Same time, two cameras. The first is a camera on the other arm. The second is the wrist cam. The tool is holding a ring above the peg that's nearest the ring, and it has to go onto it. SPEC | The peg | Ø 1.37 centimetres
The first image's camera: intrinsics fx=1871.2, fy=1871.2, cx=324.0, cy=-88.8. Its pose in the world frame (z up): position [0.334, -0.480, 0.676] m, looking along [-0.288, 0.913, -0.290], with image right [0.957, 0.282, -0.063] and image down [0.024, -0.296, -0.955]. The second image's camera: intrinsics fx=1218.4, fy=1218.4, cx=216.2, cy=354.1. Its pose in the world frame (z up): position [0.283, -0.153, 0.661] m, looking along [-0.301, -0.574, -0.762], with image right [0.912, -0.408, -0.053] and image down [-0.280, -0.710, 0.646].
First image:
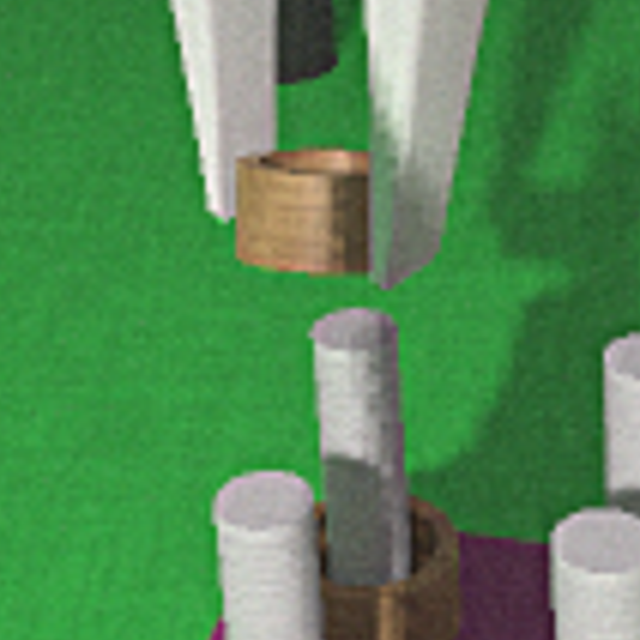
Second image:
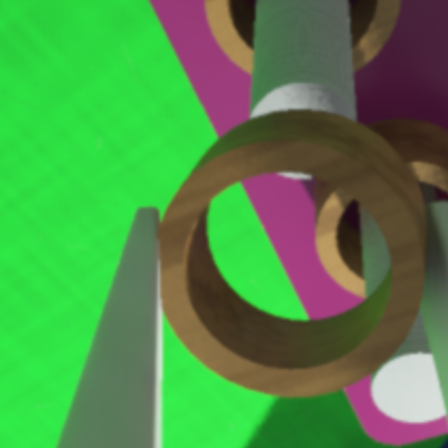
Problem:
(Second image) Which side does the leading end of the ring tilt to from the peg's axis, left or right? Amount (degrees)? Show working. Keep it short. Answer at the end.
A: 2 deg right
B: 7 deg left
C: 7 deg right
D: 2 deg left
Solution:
Leading end at (301, 231)
10 mm back along its center line: (291, 260)
If it were straight, that would be at (301, 281)
The difference has a component of 10.3 px left
At about 8.93 px/mm, that's 10.3 / 8.93 = 1.2 mm
Its tail end leans asin(1.2 / 10) = 7° that way, so its leading end points right
Final answer: C

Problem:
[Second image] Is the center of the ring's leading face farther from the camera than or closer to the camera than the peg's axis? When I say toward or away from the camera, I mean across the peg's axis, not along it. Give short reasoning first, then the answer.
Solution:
The second image: leading end at (301, 231), peg at (302, 131)
The first image: leading end at (330, 255), peg at (354, 329)
Let g be the gap along the axis, d the offset away from the second image's camera, and s the offset to the right in the second image
s ≈ -0.1 mm
In the second image it looks 11.7 mm out along the axis: 0.5 g + 0.87 d = 11.7
In the first image it looks 11.5 mm out along the axis: 0.87 g - 0.38 d - 0.31 s = 11.5
Solving: g = 15.2 mm, d = 4.7 mm
Final answer: Farther

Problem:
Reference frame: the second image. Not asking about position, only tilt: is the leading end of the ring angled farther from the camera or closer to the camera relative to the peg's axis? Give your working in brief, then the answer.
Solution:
Leading end at (301, 231)
10 mm back along its center line: (291, 260)
If it were straight, that would be at (301, 281)
The difference has a component of 19.6 px closer to the camera
At about 7.2 px/mm, that's 19.6 / 7.2 = 2.7 mm
Its tail end leans asin(2.7 / 10) = 16° that way, so its leading end points farther from the camera
Final answer: Farther

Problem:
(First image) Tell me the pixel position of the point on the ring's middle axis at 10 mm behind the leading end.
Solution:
(331, 191)

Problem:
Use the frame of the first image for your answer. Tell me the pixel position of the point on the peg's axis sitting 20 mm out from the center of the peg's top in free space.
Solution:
(347, 216)

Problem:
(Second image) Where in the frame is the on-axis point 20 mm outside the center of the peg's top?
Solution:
(302, 221)

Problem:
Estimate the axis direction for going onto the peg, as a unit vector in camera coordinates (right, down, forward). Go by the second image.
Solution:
[0.05, -0.65, 0.76]

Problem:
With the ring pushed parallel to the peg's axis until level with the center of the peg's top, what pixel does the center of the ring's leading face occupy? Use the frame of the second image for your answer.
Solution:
(301, 164)

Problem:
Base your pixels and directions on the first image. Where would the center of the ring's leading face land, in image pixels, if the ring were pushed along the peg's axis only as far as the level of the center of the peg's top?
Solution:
(336, 342)
